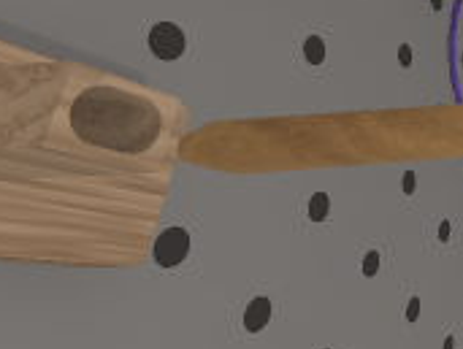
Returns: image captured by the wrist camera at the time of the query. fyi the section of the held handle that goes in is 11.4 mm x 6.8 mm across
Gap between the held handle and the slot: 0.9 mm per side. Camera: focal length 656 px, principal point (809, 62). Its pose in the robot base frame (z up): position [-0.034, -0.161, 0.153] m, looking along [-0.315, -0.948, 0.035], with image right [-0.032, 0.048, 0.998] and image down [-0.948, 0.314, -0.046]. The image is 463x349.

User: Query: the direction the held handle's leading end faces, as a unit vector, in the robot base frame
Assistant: [0.01, 0.10, -0.99]
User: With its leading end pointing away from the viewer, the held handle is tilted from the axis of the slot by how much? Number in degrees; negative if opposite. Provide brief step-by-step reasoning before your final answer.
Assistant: Leading end at (196, 150)
30 mm back along its center line: (424, 133)
If it were straight, that would be at (414, 140)
The difference has a component of 11.5 px away from the viewer
At about 3.89 px/mm, that's 11.5 / 3.89 = 3.0 mm
Its tail end leans asin(3.0 / 30) = 6° that way, so its leading end points toward the viewer
Answer: -6
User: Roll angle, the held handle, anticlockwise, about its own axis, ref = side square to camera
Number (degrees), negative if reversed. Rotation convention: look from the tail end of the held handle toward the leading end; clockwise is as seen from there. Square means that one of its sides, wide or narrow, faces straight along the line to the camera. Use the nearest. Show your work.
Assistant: Across its leading end, its midline runs from (194, 165) to (199, 136)
Square to the camera, that would run from (197, 165) to (196, 136)
So it's rolled about 14° clockwise
Answer: -14
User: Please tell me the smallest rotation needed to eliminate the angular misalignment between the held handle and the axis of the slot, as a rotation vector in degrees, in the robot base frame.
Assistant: [-6, 1, 0]
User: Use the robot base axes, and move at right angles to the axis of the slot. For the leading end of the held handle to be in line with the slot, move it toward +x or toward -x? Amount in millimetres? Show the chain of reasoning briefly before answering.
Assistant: Move toward the bottom of the picture ≈ -4.9 mm, along [-0.93, 0.38, 0.00]
Move away from the viewer ≈ 1.2 mm, along [-0.38, -0.93, 0.00]
x: -4.9 × -0.93 + 1.2 × -0.38 = 4.1 mm
Answer: +x, 4.1 mm
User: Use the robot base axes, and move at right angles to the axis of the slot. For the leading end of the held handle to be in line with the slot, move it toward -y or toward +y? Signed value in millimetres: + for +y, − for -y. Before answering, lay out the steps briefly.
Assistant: Move toward the bottom of the picture ≈ -4.9 mm, along [-0.93, 0.38, 0.00]
Move away from the viewer ≈ 1.2 mm, along [-0.38, -0.93, 0.00]
y: -4.9 × 0.38 + 1.2 × -0.93 = -3.0 mm
Answer: -3.0
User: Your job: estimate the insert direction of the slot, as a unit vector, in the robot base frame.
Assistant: [0.00, 0.00, -1.00]
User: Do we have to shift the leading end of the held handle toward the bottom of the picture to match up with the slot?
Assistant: no
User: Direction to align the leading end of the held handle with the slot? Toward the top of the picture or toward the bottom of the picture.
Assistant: up
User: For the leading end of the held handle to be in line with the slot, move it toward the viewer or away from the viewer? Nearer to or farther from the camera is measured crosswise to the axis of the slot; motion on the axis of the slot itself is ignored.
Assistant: away
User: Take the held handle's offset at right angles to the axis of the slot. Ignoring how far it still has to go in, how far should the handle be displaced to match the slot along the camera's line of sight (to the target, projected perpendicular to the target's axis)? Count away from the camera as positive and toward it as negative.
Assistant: +1.2 mm
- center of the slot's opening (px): (118, 119)
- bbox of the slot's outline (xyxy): [69, 84, 161, 153]
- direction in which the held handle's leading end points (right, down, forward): [-0.99, 0.06, -0.14]
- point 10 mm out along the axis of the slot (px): (191, 116)
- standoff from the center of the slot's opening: 11.9 mm
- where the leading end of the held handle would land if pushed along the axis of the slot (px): (109, 155)
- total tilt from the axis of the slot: 6 degrees
